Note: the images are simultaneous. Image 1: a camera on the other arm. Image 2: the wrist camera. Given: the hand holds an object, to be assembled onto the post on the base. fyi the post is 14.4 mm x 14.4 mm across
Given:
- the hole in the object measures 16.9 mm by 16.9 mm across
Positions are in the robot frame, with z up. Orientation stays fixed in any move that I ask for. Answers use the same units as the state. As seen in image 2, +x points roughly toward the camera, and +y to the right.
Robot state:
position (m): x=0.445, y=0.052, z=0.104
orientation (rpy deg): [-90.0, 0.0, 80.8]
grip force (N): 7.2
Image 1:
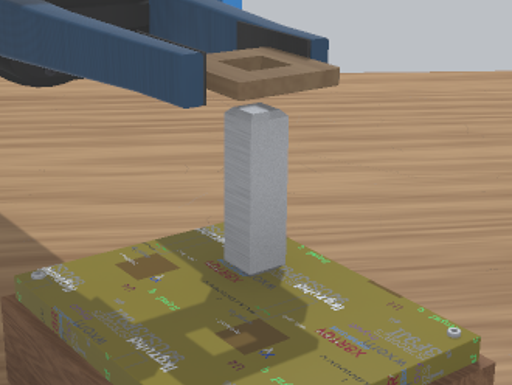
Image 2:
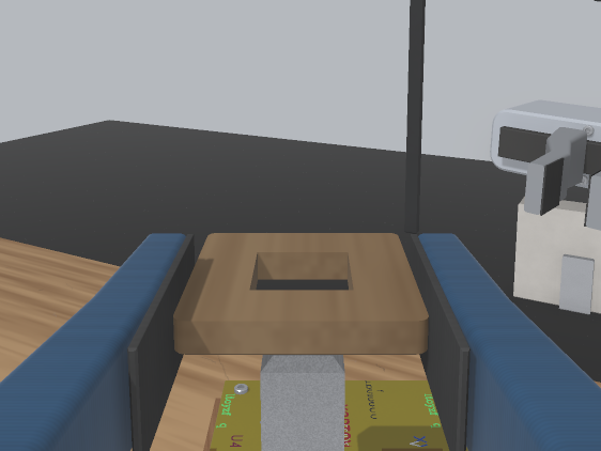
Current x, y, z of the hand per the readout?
x=0.445, y=0.052, z=0.104
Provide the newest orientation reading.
[-90.0, 0.0, 80.8]
